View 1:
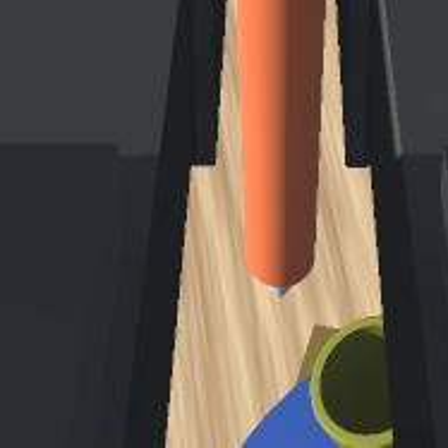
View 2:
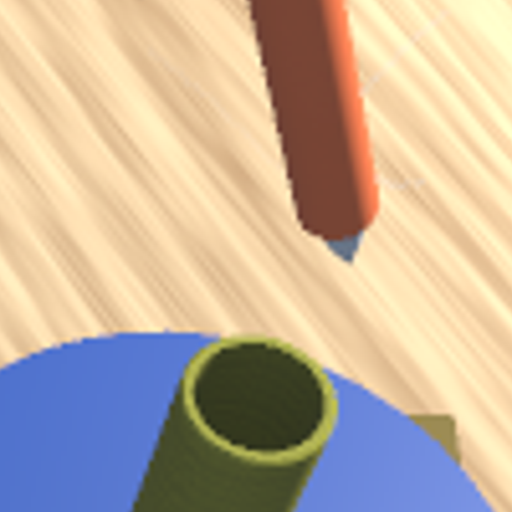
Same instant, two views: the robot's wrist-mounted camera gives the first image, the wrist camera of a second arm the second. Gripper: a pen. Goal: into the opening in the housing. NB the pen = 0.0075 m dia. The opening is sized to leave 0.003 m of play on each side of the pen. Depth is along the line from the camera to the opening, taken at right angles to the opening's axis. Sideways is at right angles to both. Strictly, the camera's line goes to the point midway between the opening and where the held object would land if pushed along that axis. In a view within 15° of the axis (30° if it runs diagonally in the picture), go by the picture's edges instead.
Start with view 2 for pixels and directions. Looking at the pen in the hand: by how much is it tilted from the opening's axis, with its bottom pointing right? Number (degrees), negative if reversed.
17

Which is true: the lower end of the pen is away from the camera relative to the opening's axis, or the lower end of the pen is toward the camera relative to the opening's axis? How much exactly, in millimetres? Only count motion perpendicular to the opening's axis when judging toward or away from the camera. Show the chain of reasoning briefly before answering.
View 2: bottom at (348, 261), opening at (259, 397)
View 1: bottom at (280, 294), opening at (371, 378)
Let g be the gap along the axis, d the offset away from view 2's camera, and s the offset to the right in view 2
s ≈ 2.8 mm
In view 2 it looks 14.9 mm out along the axis: 0.61 g + 0.8 d - 0.01 s = 14.9
In view 1 it looks -2.0 mm across the axis (right is positive): -0.98 d - 0.19 s = -2.0
Solving: g = 22.5 mm, d = 1.5 mm
=> away, 1.5 mm

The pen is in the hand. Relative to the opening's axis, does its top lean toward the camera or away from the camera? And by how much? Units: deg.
toward, 13°
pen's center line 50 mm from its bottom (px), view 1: (281, 50)
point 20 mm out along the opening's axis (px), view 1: (313, 307)
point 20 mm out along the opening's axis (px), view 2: (309, 279)
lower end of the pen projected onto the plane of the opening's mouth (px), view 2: (289, 396)
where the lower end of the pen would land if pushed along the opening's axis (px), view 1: (348, 375)
